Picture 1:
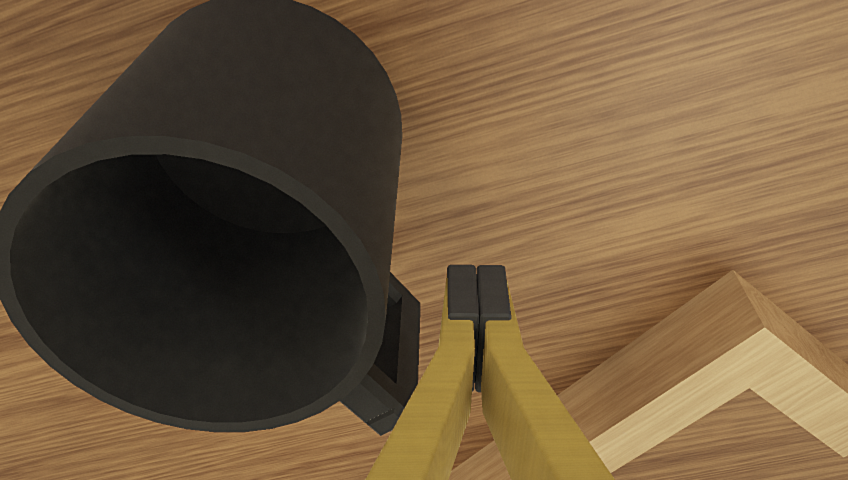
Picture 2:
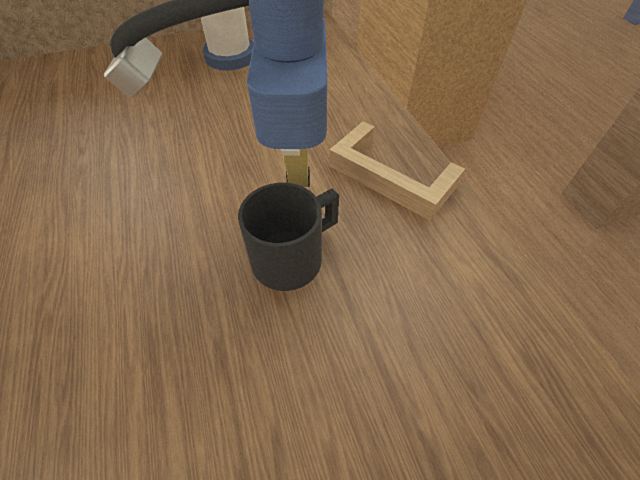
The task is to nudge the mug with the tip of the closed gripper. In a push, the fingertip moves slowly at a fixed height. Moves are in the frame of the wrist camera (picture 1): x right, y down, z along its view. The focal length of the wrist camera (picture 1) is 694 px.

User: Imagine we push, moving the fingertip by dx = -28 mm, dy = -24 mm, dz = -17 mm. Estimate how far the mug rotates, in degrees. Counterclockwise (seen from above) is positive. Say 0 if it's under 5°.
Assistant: 24

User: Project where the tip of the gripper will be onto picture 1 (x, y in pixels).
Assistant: (348, 196)

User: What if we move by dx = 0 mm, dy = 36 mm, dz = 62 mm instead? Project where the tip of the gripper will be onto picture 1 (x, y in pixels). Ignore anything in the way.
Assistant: (460, 398)

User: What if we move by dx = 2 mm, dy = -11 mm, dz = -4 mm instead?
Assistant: (483, 258)

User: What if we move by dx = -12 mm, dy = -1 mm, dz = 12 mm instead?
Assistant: (420, 295)

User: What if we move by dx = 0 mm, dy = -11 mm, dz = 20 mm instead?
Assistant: (468, 255)

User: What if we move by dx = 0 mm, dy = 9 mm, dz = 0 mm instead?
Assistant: (472, 342)

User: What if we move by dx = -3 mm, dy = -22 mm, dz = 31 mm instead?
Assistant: (455, 215)

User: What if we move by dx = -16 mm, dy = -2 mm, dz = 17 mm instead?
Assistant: (407, 289)
